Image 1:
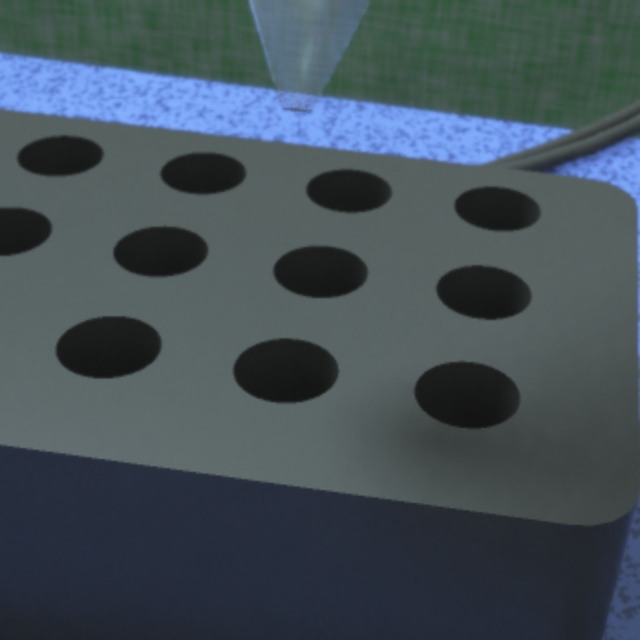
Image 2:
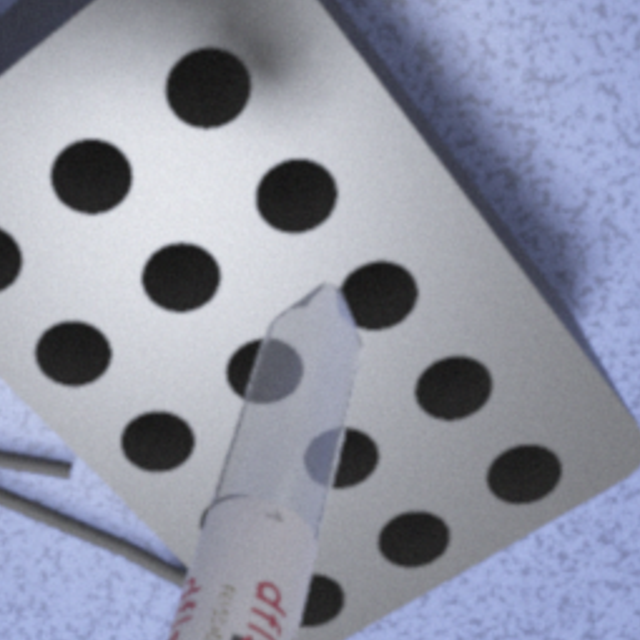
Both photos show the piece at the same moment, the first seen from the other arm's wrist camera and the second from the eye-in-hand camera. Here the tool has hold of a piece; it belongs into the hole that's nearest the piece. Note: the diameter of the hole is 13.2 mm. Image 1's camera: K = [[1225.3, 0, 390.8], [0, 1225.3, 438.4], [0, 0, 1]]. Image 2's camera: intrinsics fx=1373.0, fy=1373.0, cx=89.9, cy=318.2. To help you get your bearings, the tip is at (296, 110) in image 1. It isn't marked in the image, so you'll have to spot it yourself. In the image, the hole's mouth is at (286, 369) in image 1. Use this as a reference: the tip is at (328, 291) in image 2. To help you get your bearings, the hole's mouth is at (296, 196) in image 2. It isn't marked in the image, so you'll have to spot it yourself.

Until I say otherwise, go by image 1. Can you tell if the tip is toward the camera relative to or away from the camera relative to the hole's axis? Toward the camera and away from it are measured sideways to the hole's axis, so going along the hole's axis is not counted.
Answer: Toward
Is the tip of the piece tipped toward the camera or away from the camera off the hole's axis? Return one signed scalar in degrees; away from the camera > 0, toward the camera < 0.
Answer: -19.1
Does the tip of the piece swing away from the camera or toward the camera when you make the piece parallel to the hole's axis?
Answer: Away
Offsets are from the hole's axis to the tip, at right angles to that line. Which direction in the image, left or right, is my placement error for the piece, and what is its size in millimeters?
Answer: Right, 1 mm
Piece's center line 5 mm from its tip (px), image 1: (301, 60)
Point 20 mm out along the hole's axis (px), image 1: (285, 232)
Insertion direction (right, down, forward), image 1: [-0.05, 0.75, 0.66]
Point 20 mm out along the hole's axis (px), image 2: (311, 253)
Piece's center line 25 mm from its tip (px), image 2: (293, 418)
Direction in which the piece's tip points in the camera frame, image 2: [0.30, -0.63, 0.72]
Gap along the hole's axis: 36 mm
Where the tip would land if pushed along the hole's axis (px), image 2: (298, 183)
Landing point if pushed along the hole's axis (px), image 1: (296, 378)
